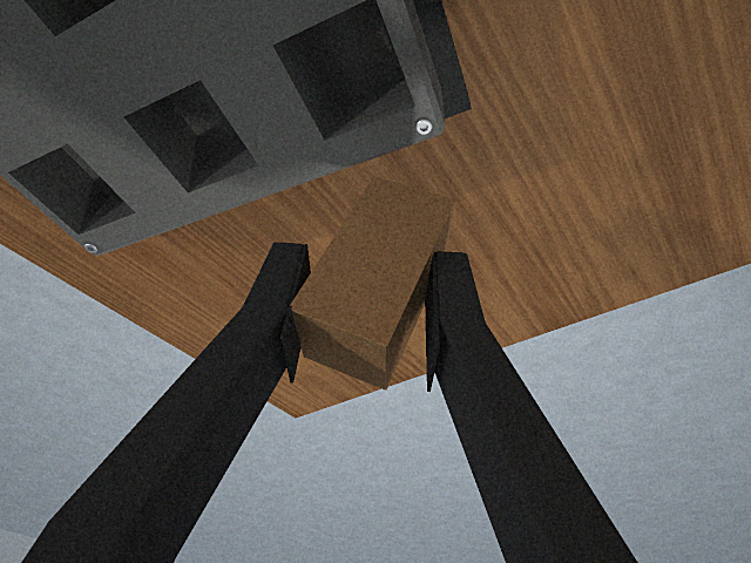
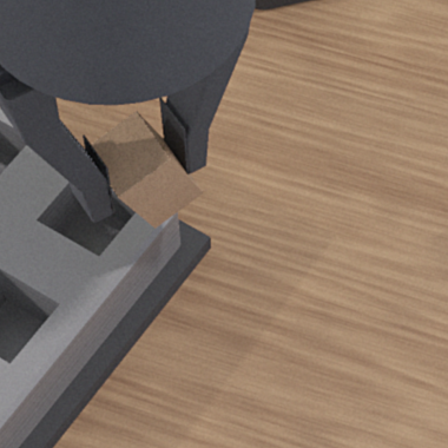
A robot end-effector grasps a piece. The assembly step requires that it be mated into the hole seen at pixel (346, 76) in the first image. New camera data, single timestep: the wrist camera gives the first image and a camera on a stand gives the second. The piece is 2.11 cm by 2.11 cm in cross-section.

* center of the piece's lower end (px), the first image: (412, 217)
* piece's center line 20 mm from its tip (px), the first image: (381, 274)
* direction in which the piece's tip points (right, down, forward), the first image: [0.40, -0.75, 0.53]
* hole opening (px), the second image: (90, 210)
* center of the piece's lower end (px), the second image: (163, 187)
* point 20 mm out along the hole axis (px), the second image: (85, 180)
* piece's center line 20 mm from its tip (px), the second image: (147, 172)
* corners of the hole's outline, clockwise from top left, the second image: (82, 166), (145, 201), (99, 256), (36, 220)
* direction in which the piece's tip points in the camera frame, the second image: [0.19, 0.21, 0.96]
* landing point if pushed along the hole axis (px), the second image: (168, 232)
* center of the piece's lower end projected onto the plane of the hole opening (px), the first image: (412, 158)
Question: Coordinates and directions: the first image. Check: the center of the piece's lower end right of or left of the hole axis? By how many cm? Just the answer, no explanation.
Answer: 2.10 cm right
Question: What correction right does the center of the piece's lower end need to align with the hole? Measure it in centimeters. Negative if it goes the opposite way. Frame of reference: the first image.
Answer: -2.10
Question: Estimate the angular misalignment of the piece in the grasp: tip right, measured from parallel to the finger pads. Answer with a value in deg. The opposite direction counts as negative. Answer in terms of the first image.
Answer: 20
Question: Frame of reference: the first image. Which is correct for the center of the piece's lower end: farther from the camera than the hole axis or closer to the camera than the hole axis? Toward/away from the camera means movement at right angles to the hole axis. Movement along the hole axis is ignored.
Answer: farther
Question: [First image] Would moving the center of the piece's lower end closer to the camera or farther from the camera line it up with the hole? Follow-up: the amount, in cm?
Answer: 2.20 cm closer
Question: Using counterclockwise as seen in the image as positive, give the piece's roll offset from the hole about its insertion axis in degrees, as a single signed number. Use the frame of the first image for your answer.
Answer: -25
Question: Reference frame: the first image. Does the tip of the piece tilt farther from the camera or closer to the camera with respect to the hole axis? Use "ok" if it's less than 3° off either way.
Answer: closer
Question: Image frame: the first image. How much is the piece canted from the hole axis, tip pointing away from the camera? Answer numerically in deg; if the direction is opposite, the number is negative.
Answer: -10
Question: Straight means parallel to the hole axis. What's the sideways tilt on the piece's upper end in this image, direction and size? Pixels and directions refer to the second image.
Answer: Left, 15°
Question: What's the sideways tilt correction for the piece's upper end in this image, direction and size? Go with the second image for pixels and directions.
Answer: Right, 15°
